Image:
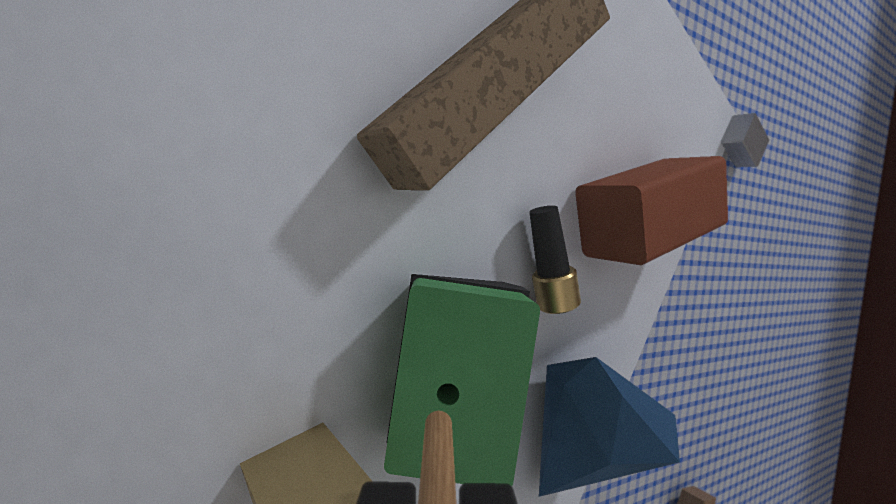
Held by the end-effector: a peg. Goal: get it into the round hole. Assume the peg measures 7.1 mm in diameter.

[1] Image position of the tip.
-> (438, 424)
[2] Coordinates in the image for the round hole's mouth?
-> (448, 394)
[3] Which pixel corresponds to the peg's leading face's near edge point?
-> (437, 410)
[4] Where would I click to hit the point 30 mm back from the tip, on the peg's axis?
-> (437, 479)
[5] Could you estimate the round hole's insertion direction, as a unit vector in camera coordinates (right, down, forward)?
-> [-0.02, -0.03, 1.00]
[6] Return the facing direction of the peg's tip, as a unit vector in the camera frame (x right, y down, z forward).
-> [-0.01, -0.01, 1.00]
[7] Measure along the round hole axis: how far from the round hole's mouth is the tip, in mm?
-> 31.9 mm
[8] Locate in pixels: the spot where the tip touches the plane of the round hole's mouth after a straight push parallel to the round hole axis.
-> (437, 385)
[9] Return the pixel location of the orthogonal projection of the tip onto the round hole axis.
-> (451, 435)
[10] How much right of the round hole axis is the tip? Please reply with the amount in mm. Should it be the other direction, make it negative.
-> -3.3
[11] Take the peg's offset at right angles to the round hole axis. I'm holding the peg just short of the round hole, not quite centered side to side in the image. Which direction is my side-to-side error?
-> Leftward.
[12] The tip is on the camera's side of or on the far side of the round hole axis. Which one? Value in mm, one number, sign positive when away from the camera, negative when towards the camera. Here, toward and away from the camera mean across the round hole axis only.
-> -3.2
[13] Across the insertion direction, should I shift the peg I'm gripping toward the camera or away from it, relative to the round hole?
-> I should shift it away from the camera.
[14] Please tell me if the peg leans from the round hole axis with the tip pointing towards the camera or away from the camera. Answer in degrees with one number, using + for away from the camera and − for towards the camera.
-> 1
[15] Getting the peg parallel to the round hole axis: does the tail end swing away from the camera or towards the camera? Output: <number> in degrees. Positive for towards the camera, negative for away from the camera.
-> -1
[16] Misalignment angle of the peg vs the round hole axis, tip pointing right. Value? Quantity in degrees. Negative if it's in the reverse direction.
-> 1
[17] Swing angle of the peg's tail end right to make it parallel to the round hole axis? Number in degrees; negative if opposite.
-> 1
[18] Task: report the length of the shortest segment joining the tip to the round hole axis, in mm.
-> 4.6 mm
